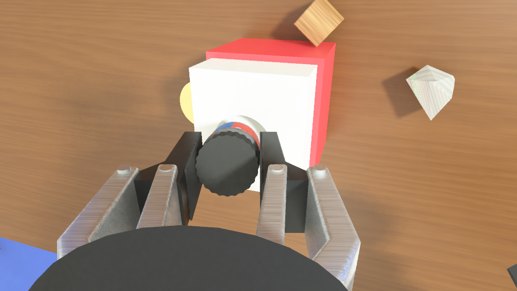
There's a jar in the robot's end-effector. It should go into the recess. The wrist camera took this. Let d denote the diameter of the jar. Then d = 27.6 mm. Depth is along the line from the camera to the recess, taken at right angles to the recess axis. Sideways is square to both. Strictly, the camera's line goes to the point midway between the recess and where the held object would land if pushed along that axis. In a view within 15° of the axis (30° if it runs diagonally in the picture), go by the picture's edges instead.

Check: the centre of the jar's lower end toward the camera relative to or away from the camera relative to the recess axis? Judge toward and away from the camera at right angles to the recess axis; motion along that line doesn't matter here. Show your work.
Leading end at [234, 146], recess at [242, 143]
Gap along the axis ≈ 8.2 mm
Pushed straight in, it lands at [240, 140]
Its miss has a component of 1.5 px toward the camera
Scale that way ≈ 1.48 px/mm
Offset = 1.5 / 1.48 = 1.0 mm
Answer: Toward

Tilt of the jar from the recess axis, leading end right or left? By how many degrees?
4° left

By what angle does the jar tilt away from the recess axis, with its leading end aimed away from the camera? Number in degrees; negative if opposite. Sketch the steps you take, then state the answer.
Leading end at [234, 146]
30 mm back along its center line: [230, 158]
If it were straight, that would be at [211, 173]
The difference has a component of 19.9 px toward the camera
At about 1.72 px/mm, that's 19.9 / 1.72 = 11.6 mm
Its tail end leans asin(11.6 / 30) = 23° that way, so its leading end points away from the camera
Answer: 23
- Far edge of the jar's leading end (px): [221, 162]
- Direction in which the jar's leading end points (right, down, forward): [0.00, -0.18, 0.98]
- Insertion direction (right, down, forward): [0.30, -0.42, 0.86]
